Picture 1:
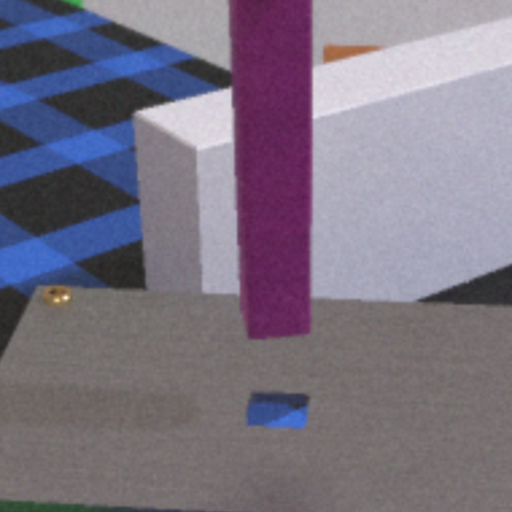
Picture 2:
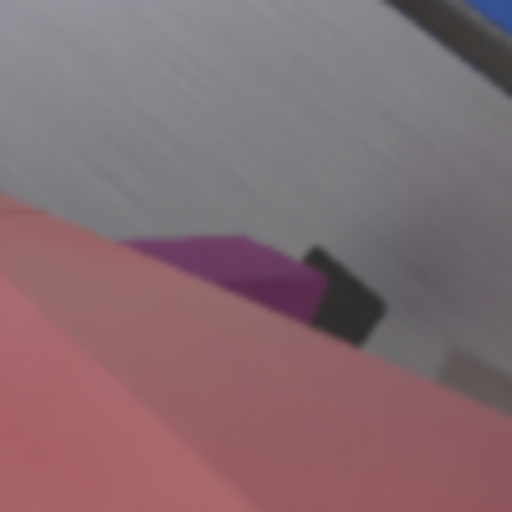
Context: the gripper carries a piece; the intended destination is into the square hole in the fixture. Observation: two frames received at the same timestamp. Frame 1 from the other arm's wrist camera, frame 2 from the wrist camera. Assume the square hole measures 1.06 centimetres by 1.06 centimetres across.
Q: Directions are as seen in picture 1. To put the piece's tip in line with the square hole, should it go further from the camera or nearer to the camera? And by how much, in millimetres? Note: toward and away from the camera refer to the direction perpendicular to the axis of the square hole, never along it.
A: further, 3.1 mm
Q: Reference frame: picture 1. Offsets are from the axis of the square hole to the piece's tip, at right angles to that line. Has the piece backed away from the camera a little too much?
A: No
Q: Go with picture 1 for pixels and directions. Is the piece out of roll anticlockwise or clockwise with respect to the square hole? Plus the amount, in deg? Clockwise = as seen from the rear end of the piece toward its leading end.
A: anticlockwise, 14°
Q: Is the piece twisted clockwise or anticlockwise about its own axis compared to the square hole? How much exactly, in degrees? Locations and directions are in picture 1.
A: anticlockwise, 14°
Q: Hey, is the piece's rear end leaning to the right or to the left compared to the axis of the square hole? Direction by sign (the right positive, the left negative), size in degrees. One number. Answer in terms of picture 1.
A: -1
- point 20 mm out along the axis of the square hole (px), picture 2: (241, 331)
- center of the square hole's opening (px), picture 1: (277, 409)
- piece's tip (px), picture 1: (275, 320)
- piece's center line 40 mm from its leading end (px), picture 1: (271, 75)
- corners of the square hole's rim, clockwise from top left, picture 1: (250, 391), (309, 394), (305, 428), (243, 425)
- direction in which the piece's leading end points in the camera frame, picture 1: [0.01, 0.76, 0.65]
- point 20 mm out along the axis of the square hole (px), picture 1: (277, 307)
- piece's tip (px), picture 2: (262, 304)
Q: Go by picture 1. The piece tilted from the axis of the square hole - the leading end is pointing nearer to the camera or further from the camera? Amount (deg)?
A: further, 2°
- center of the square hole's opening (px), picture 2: (323, 314)
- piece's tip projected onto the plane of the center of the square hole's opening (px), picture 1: (275, 419)
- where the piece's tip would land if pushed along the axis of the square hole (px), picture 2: (340, 290)
